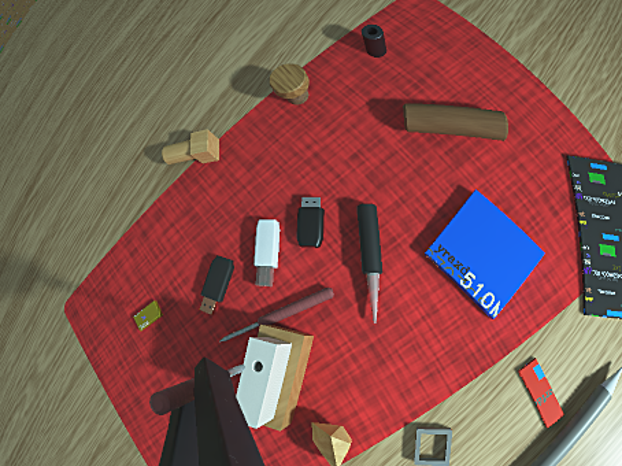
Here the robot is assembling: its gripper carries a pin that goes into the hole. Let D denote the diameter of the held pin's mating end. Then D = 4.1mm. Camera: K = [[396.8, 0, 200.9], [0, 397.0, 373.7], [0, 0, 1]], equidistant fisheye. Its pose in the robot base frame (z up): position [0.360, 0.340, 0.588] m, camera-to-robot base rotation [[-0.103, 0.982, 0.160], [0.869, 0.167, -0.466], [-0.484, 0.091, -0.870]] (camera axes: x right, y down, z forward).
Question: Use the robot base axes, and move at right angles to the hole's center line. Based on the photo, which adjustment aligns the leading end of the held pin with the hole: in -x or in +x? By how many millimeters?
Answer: +x, 1.1 mm
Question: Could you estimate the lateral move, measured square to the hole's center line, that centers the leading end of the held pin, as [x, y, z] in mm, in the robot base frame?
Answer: [1.1, 1.6, 0.0]
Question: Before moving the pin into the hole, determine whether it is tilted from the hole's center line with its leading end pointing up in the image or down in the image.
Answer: Up
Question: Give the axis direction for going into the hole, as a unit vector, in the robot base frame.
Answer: [0.00, 0.00, -1.00]
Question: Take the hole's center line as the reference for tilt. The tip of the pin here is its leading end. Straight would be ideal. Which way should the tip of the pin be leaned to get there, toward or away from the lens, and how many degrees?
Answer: Toward the lens, 3°
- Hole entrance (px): (257, 366)
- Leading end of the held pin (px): (245, 366)
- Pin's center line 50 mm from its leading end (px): (211, 381)
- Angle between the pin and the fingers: 31°
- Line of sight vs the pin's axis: 20°
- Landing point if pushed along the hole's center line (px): (255, 364)
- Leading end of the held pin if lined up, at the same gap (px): (247, 368)
